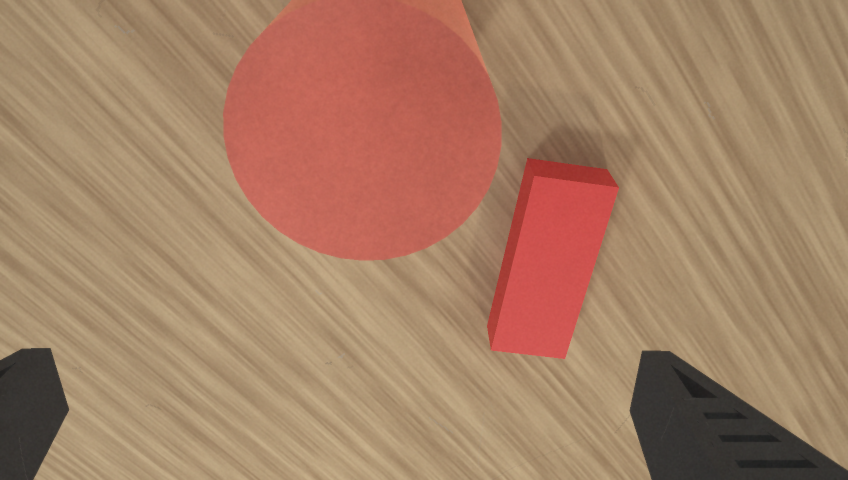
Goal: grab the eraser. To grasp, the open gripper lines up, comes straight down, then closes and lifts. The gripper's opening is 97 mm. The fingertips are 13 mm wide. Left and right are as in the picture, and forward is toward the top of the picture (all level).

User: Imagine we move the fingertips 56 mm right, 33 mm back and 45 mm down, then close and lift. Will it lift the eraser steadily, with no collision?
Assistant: No
